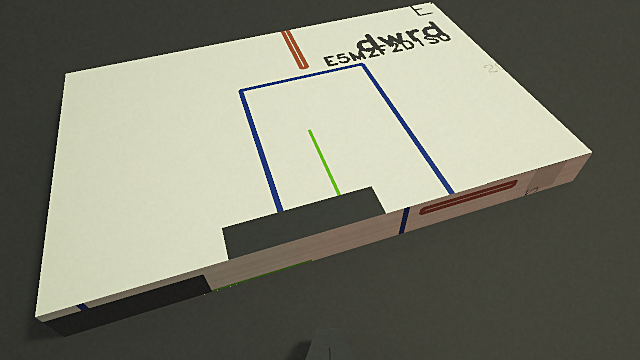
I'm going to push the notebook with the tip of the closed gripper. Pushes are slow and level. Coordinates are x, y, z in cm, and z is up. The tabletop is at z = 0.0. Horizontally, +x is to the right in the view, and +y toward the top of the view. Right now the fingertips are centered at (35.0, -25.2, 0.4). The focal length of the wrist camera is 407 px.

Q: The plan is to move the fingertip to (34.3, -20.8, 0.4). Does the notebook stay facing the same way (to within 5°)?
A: Yes

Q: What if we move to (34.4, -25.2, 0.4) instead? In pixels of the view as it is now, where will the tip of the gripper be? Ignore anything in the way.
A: (301, 339)

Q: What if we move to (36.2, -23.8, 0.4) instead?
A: (377, 280)
